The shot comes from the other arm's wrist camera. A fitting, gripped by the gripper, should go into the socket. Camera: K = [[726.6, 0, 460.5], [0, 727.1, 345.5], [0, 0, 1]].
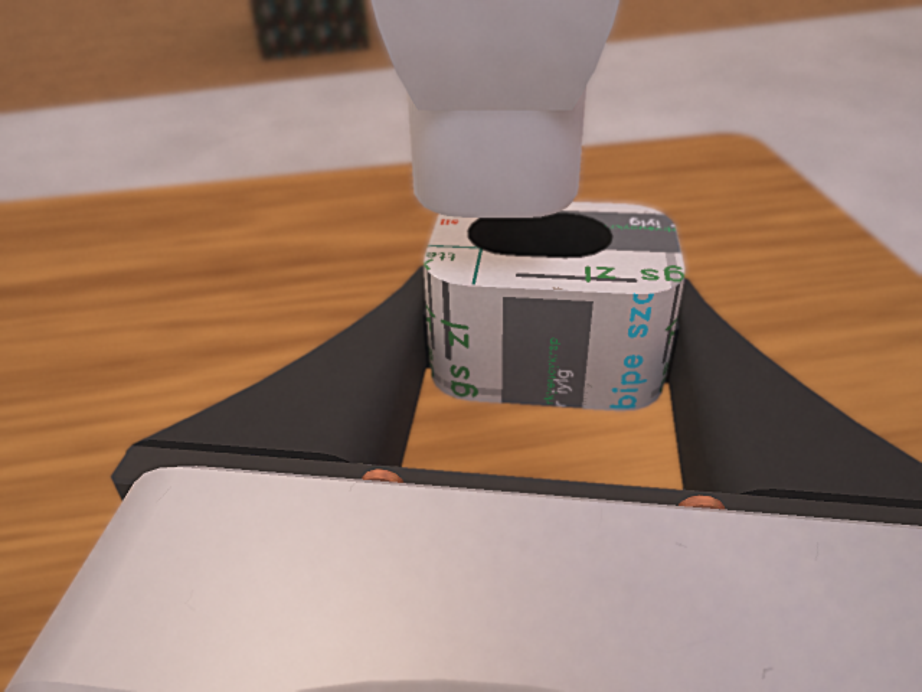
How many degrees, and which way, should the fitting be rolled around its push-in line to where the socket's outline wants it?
4° clockwise.
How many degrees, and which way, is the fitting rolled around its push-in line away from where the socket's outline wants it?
4° counterclockwise.
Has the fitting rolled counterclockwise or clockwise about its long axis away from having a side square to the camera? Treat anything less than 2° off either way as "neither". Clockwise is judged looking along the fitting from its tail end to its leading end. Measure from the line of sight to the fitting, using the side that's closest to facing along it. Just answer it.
neither
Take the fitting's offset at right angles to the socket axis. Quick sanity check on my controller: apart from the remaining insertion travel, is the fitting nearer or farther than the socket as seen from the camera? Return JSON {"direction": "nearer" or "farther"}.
{"direction": "nearer"}
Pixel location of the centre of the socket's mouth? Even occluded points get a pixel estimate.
[539, 233]
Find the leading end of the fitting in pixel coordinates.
[495, 194]
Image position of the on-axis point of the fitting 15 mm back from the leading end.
[496, 84]
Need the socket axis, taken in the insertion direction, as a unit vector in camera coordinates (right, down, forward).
[0.02, 0.80, 0.60]
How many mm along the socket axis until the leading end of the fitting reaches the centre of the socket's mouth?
12 mm
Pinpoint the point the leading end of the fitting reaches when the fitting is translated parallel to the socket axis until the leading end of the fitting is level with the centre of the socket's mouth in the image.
[495, 267]
